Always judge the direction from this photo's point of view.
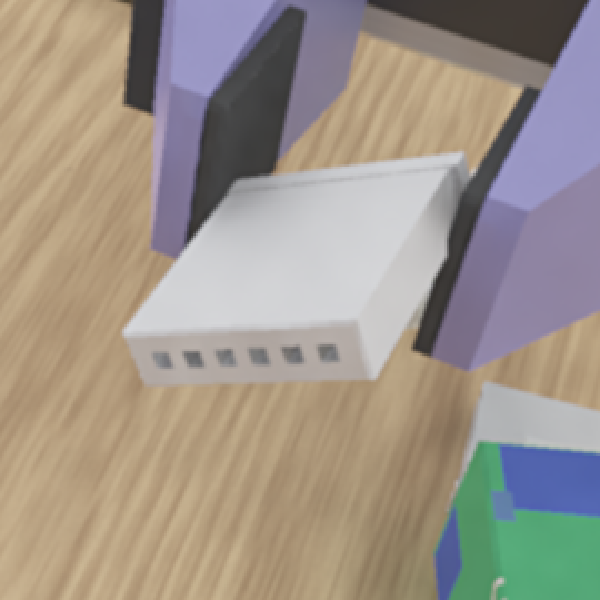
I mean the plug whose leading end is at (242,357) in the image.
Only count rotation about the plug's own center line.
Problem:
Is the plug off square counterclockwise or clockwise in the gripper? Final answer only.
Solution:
counterclockwise
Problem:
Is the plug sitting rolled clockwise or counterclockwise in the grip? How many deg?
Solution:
28° counterclockwise
